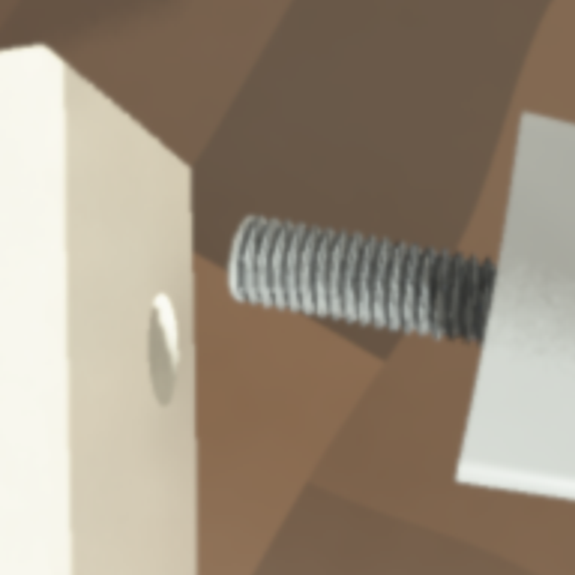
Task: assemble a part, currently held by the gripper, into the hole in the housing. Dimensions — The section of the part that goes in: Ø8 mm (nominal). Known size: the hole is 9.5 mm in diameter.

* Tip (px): (243,257)
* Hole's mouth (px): (163,350)
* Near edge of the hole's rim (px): (148,354)
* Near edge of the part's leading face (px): (229,255)
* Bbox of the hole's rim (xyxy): [148, 294, 177, 406]
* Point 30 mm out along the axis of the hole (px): (528,342)
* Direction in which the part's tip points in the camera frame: [-0.88, -0.20, 0.42]
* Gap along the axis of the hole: 0.58 cm
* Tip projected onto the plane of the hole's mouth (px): (180,260)
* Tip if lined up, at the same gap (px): (231,349)
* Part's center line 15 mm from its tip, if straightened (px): (412,251)
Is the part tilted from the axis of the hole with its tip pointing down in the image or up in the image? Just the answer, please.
Up
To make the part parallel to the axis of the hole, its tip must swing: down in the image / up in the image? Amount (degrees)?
12 deg down
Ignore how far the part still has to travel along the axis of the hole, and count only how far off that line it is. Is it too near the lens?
No
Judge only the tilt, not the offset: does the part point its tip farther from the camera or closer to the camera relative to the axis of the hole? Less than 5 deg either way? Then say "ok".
Farther
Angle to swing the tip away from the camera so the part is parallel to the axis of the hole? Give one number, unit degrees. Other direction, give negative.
-8
